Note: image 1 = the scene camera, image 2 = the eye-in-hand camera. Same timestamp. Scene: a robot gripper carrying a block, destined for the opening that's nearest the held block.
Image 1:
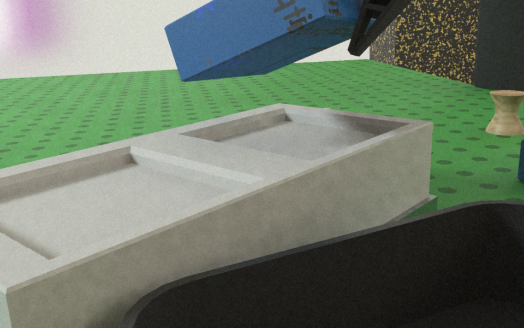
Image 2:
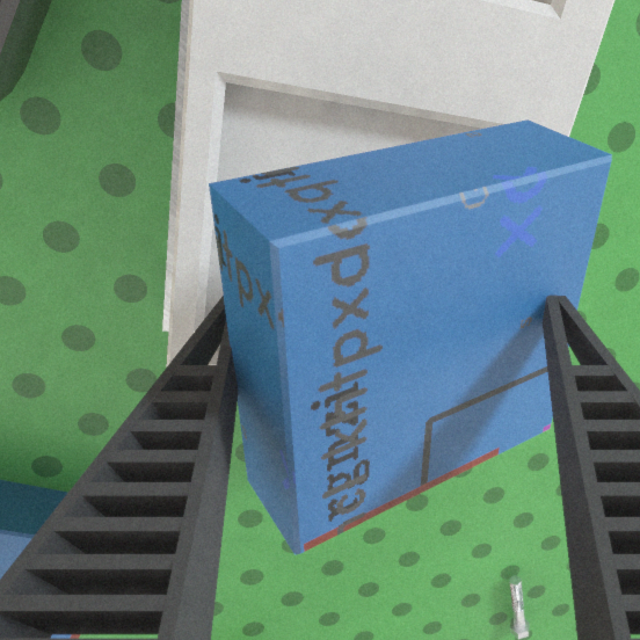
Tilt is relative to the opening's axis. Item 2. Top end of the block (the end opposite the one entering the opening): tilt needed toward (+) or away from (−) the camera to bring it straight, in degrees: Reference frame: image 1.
14°
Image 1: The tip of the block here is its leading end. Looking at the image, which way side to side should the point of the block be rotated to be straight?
Left
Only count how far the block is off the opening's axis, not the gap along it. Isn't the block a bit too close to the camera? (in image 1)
Yes
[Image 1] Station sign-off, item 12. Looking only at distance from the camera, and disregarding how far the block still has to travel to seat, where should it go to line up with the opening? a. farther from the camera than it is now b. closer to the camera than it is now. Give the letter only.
a
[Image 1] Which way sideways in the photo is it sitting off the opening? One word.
left
